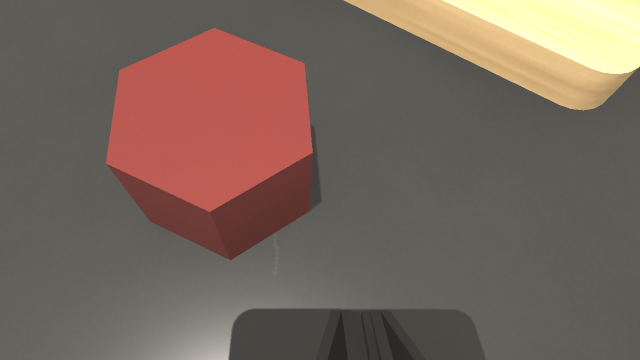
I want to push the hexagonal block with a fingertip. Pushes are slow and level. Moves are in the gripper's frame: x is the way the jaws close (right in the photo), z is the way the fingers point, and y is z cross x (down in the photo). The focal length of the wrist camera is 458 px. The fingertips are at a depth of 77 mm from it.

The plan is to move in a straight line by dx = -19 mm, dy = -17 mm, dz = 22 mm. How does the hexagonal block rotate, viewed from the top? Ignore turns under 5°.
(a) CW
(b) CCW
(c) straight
c
